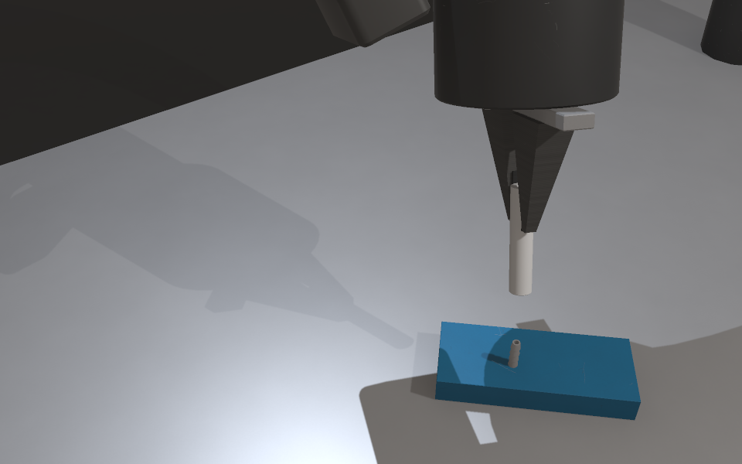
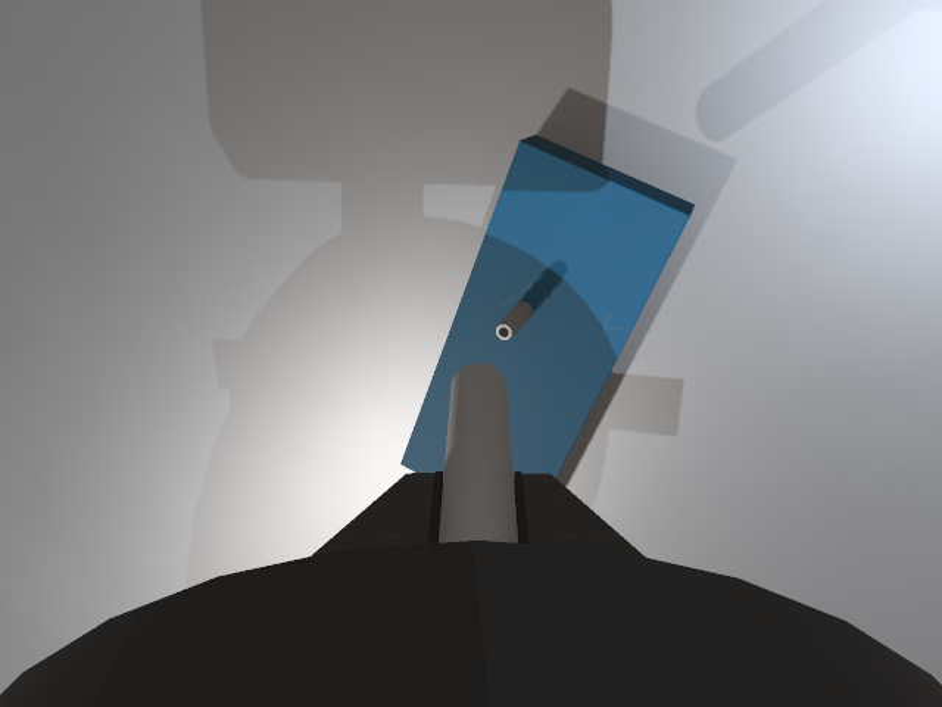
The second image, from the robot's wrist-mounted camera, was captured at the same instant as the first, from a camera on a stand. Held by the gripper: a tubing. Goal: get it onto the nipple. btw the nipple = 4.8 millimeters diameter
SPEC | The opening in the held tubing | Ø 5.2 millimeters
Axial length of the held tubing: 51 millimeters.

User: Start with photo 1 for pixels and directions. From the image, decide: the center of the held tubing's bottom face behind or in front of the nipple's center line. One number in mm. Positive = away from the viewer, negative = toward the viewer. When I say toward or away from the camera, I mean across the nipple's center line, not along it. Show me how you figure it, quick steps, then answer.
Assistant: Photo 1: leading end at (520, 291), nipple at (516, 342)
Photo 2: leading end at (478, 387), nipple at (503, 332)
Let g be the gap along the axis, d the offset away from photo 1's camera, and s the offset to the right in photo 1
s ≈ -2.1 mm
In photo 1 it looks 23.4 mm out along the axis: 0.7 g + 0.72 d = 23.4
In photo 2 it looks 3.5 mm across the axis (right is positive): 0.98 d + 0.18 s = 3.5
Solving: g = 29.4 mm, d = 4.0 mm
Answer: +4.0
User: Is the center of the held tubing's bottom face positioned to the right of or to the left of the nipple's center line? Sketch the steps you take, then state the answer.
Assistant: Leading end at (520, 291), nipple at (516, 342)
Gap along the axis ≈ 29.5 mm
Pushed straight on, it lands at (513, 335)
Its miss has a component of 4.4 px to the left
Scale that way ≈ 2.11 px/mm
Offset = 4.4 / 2.11 = 2.1 mm
Answer: left
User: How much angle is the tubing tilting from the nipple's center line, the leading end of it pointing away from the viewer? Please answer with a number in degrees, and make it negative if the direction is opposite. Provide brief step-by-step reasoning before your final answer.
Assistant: If it were straight, the tubing would be seen about 48° from end-on
It's seen about 66° from end-on
Its rear end leans 66 - 48 = 18° away from the viewer, so its leading end points toward the viewer
Answer: -18
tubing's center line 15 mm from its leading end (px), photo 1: (520, 261)
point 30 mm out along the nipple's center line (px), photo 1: (524, 297)
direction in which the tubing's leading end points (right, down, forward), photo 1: [0.05, 0.94, 0.32]
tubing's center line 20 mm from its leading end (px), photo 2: (478, 443)
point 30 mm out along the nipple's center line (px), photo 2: (455, 385)
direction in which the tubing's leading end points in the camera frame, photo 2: [0.00, -0.41, 0.91]
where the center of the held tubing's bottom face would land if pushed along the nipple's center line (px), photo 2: (523, 334)
